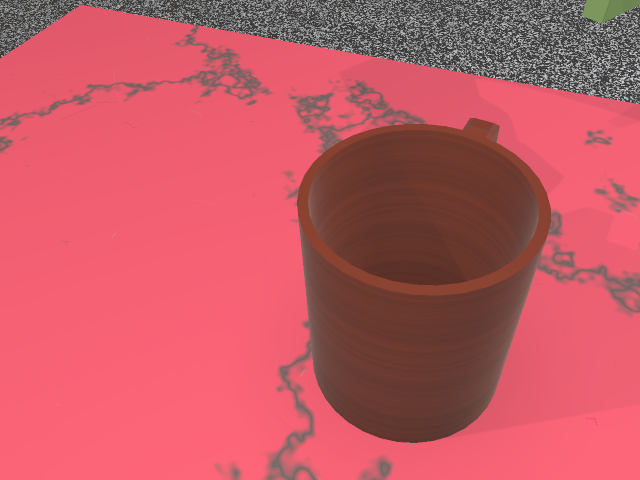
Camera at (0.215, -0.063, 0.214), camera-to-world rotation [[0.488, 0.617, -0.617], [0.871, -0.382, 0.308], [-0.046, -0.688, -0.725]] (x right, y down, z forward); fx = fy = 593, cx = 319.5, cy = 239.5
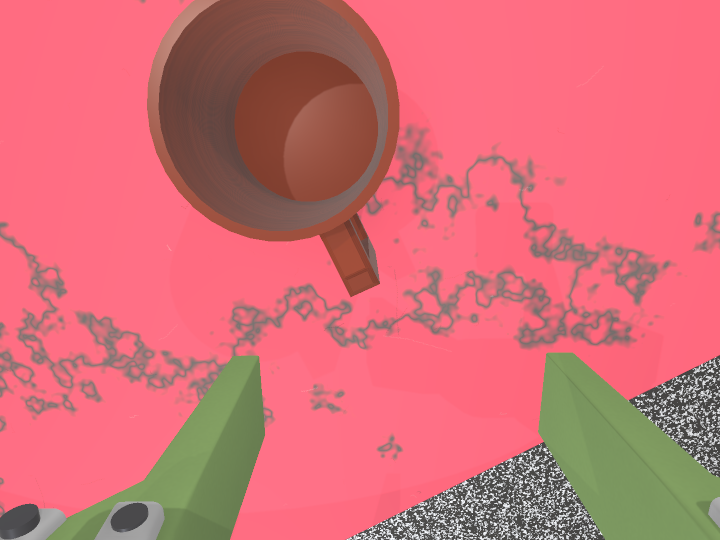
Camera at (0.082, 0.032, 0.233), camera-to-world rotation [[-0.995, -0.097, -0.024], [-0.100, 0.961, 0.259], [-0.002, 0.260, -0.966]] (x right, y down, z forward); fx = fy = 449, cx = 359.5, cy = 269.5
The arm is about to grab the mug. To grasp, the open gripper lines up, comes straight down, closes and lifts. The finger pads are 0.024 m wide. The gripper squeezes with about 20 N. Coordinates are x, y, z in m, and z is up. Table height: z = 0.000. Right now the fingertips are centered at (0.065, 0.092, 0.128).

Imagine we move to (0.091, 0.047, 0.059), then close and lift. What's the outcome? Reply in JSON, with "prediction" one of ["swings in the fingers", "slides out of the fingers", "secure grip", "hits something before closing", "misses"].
{"prediction": "hits something before closing"}

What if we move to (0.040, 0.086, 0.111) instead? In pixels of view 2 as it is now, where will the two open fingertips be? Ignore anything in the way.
(358, 353) and (605, 350)

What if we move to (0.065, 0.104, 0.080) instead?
(288, 357) and (485, 355)

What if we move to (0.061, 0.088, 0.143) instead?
(264, 417) and (587, 414)

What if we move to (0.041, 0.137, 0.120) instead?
(338, 517) and (577, 515)

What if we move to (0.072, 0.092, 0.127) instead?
(237, 392) and (514, 389)
